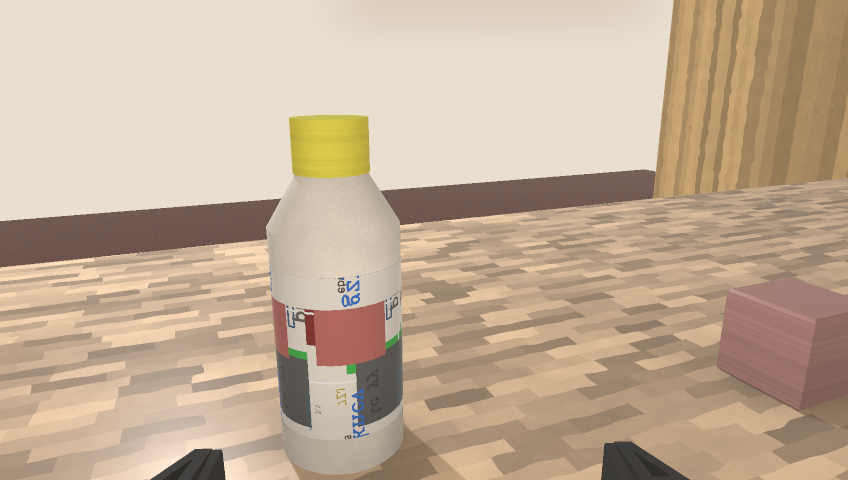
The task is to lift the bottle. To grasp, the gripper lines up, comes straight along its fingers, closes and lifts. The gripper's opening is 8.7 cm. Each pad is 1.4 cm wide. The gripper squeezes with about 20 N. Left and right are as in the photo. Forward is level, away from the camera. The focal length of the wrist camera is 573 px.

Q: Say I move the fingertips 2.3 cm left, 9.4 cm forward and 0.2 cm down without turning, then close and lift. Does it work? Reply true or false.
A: true

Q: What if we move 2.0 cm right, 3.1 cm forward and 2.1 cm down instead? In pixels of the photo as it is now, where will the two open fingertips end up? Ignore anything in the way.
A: (337, 463) and (633, 458)
